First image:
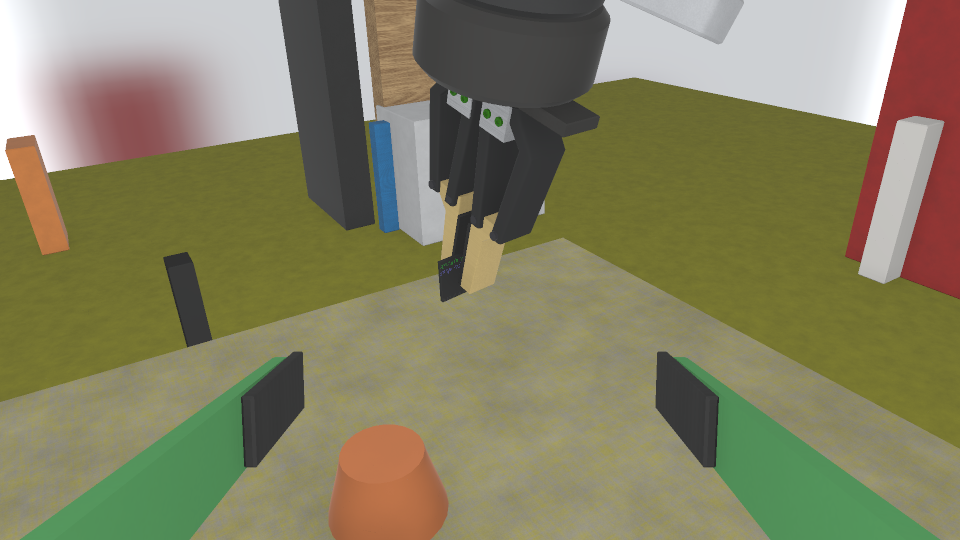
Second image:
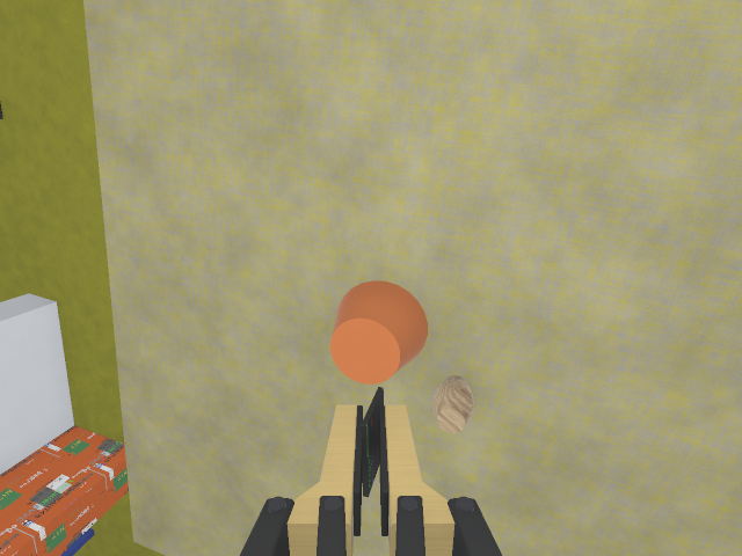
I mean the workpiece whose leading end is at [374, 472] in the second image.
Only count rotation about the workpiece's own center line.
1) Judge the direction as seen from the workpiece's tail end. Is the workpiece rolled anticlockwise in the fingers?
No

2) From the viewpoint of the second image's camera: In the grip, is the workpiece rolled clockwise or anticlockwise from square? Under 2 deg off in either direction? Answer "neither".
Clockwise

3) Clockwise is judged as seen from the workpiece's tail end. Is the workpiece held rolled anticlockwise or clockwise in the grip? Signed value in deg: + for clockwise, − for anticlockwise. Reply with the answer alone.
15.9

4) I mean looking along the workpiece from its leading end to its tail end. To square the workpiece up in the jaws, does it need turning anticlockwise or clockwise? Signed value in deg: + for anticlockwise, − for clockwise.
-15.9
